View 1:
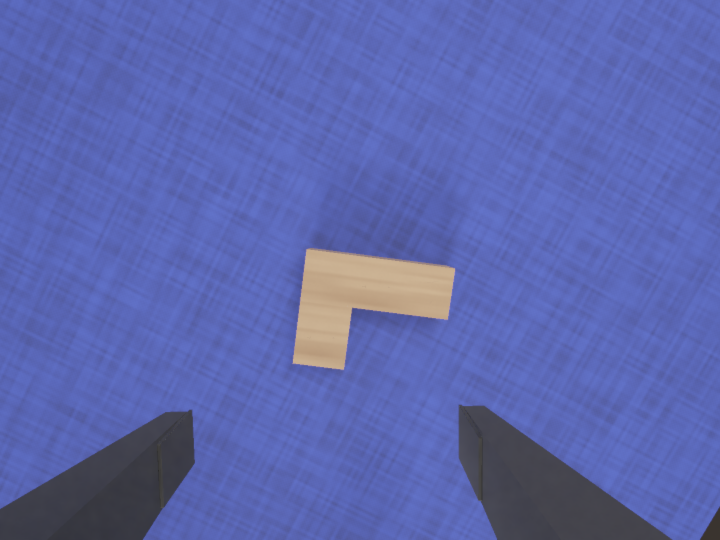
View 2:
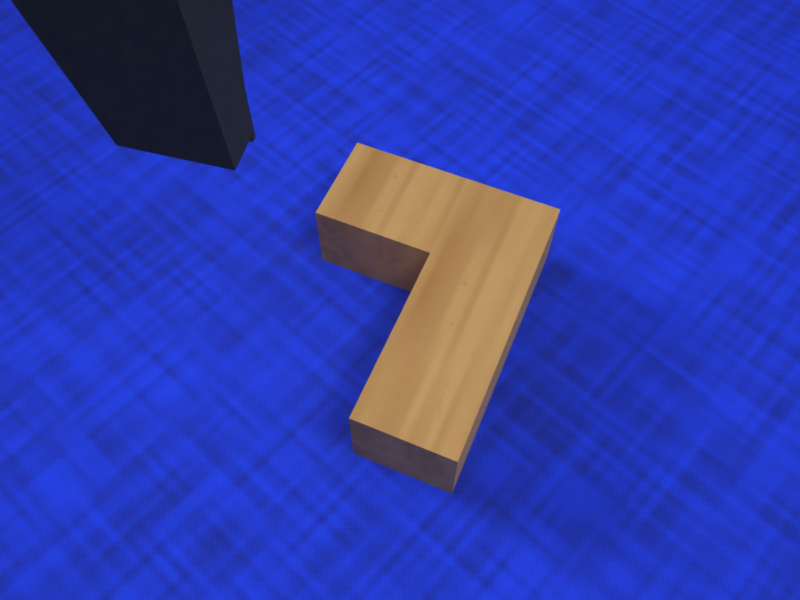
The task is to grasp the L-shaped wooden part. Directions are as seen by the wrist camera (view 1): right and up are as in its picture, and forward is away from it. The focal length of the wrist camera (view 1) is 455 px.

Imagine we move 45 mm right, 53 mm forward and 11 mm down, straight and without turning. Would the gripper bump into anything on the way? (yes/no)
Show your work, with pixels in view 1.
Path of the gripper's tip: (326, 433) to (437, 416)
Height above the table: 91 mm to 40 mm
Nothing is in the way.
Answer: no
